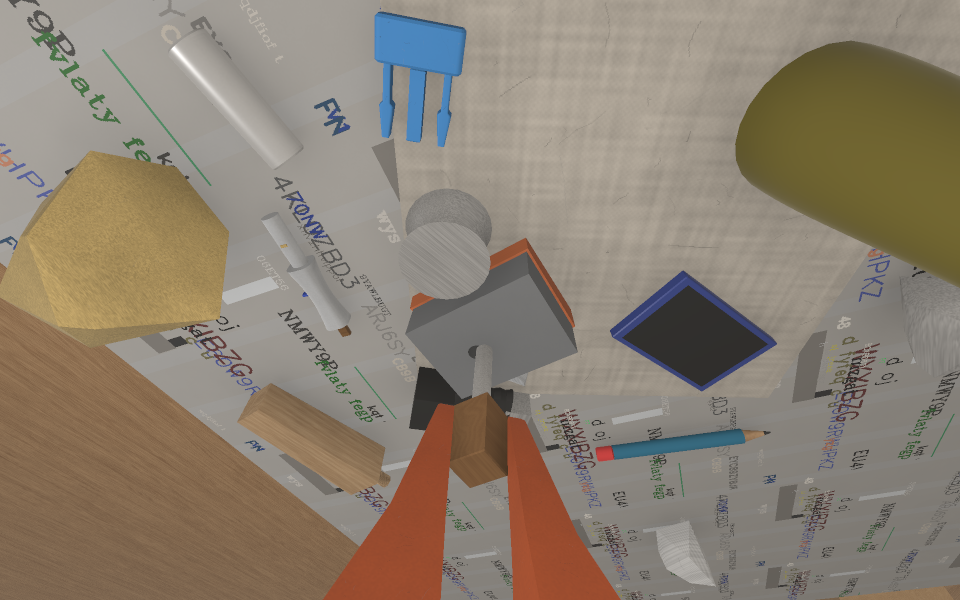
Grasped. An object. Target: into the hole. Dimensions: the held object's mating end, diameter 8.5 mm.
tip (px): (484, 351)
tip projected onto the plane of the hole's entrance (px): (484, 350)
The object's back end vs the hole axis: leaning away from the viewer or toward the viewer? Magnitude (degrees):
toward, 1 degree
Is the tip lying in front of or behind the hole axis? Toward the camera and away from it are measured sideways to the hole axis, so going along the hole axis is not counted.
in front
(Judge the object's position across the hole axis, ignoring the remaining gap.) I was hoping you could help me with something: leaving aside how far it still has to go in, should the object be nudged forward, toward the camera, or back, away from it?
back
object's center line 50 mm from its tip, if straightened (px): (479, 428)
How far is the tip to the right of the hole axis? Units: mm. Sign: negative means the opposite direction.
+3.8
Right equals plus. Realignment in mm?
-3.8 mm
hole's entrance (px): (477, 352)
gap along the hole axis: 0.2 mm
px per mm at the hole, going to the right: 1.9
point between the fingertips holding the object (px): (480, 417)
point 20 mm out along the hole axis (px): (474, 379)
